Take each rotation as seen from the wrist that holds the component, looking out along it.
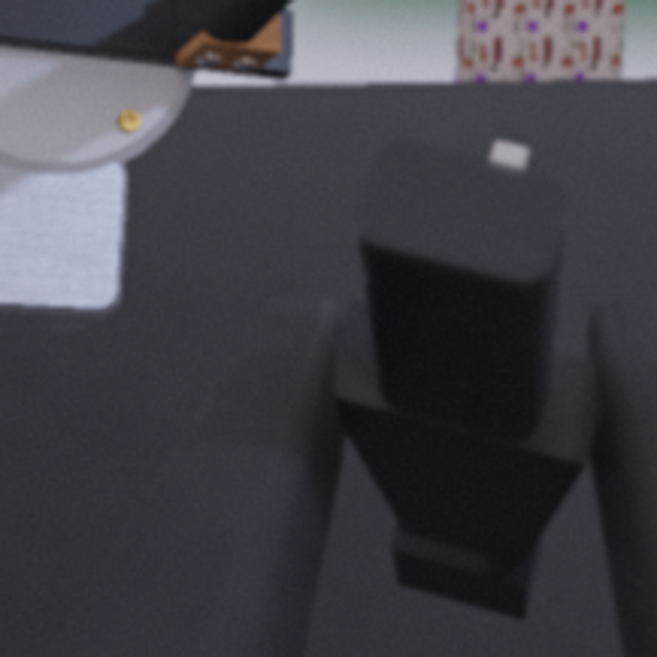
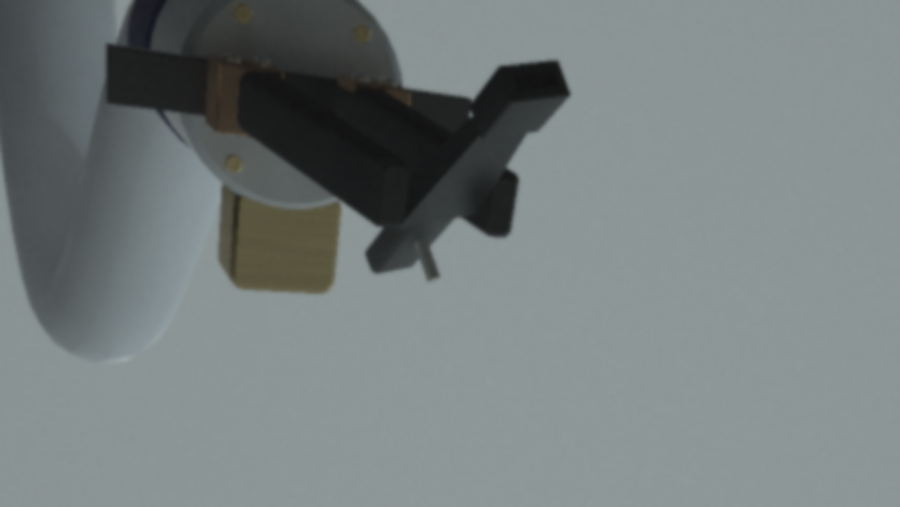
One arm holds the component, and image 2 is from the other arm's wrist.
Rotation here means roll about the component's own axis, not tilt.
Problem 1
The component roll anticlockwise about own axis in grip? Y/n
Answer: No

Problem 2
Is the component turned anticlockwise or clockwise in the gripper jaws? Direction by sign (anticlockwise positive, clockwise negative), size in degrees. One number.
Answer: -15.0
